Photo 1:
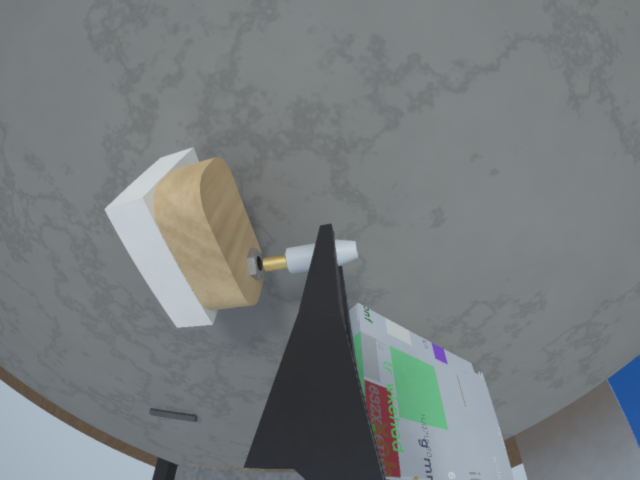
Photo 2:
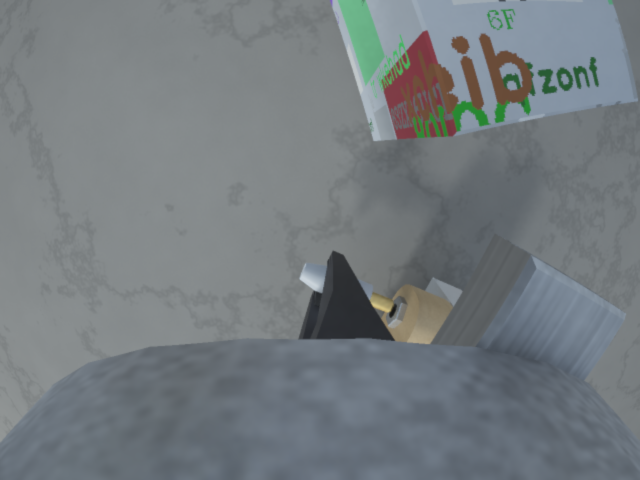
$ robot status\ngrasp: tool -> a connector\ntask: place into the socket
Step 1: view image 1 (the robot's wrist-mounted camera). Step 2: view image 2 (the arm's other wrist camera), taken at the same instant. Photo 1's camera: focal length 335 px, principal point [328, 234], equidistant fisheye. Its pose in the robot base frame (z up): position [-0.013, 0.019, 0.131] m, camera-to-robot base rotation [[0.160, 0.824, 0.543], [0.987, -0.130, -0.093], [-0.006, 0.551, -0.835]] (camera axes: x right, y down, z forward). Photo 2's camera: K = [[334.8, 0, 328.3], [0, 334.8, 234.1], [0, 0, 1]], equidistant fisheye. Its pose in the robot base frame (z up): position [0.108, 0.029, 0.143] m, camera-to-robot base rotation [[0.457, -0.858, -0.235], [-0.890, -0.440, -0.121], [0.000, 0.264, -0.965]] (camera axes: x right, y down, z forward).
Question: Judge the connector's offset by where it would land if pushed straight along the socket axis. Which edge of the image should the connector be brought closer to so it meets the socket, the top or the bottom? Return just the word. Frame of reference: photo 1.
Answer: top

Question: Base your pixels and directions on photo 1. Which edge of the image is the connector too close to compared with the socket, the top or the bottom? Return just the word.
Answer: bottom

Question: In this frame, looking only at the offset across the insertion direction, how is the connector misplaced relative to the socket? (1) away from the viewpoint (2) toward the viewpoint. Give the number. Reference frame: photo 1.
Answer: 1

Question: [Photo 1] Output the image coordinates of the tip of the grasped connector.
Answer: [263, 265]

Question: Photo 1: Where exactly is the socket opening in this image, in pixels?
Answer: [259, 263]

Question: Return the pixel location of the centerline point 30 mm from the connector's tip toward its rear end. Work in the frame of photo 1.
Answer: [336, 252]

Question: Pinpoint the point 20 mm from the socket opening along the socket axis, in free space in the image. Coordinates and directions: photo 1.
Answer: [307, 255]

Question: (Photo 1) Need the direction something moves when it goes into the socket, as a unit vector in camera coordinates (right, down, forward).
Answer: [-0.98, 0.17, 0.12]

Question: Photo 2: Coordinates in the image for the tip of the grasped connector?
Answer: [391, 306]

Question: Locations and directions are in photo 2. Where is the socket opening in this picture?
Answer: [393, 310]

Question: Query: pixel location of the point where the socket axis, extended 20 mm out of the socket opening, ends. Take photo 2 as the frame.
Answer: [347, 292]

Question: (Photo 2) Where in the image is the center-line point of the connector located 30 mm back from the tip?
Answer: [321, 278]

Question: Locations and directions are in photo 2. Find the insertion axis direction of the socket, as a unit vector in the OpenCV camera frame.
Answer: [0.91, 0.40, 0.11]

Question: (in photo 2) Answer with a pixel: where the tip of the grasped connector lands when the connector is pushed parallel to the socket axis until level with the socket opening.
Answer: [394, 307]

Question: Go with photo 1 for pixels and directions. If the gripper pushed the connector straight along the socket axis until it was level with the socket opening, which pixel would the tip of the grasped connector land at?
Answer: [260, 265]
